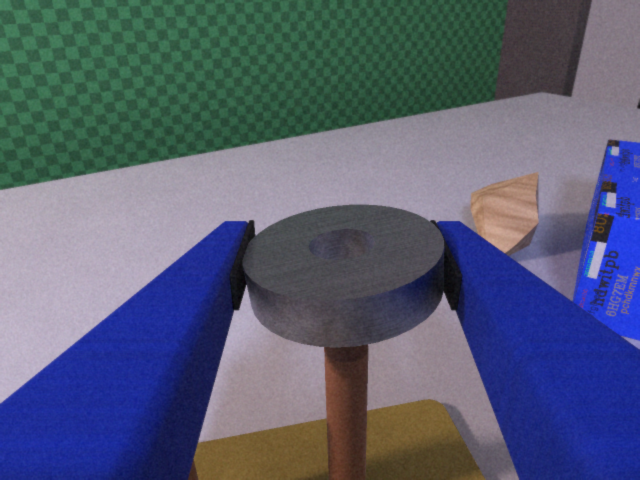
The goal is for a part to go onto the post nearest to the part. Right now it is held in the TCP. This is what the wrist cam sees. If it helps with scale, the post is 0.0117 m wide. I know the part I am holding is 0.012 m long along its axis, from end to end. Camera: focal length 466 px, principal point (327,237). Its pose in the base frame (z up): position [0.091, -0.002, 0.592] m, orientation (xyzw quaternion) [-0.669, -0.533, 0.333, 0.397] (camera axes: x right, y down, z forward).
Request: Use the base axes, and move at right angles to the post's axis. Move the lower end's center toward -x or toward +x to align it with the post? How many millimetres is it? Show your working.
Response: Move to the right ≈ 0.0 mm, along [0.24, 0.97, 0.00]
Move further from the camera ≈ -0.2 mm, along [-0.97, 0.24, 0.00]
x: 0.0 × 0.24 + -0.2 × -0.97 = 0.2 mm
So: 0.2 mm +x
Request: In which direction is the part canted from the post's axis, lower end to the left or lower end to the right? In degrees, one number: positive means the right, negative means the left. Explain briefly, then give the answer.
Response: Lower end at (345,285)
10 mm back along its center line: (342,249)
If it were straight, that would be at (345,250)
The difference has a component of 3.4 px to the left
At about 4.24 px/mm, that's 3.4 / 4.24 = 0.8 mm
Its rear end leans asin(0.8 / 10) = 5° that way, so its lower end points to the right
So: 5
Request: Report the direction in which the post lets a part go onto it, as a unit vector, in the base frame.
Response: [0.00, 0.00, -1.00]
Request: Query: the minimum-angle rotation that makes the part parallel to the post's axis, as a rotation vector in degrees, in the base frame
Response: [-4, 2, 0]
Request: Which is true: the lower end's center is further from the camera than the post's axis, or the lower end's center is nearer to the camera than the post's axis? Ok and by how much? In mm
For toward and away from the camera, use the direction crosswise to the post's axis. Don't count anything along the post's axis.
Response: 0.2 mm further
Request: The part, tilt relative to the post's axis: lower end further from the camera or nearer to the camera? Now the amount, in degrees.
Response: 1° nearer
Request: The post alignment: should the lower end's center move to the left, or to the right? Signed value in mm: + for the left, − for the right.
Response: 0.0
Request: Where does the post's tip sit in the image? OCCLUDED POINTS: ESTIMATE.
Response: (346,341)
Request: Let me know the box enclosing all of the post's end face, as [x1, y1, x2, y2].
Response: [331, 331, 360, 351]
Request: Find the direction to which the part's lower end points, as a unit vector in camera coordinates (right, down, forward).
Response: [0.10, 0.89, 0.44]
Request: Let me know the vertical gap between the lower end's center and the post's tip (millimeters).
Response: 17.3
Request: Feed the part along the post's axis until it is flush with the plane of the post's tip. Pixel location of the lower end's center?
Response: (346,340)
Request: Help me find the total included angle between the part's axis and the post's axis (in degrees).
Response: 5
